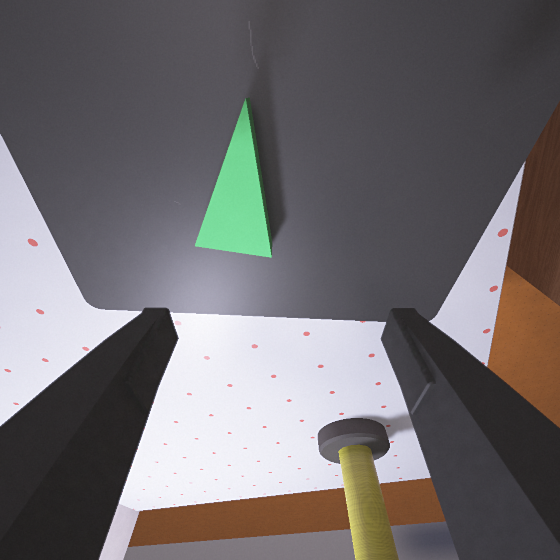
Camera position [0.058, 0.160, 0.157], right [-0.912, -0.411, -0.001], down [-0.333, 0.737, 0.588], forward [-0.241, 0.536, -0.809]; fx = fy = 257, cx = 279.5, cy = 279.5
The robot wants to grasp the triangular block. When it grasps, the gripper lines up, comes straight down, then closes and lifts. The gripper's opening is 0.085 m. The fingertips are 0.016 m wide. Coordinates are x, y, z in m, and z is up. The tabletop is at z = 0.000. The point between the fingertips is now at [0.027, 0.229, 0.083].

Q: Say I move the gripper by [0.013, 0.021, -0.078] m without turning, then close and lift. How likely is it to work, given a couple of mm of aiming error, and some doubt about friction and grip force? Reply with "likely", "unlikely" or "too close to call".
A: too close to call
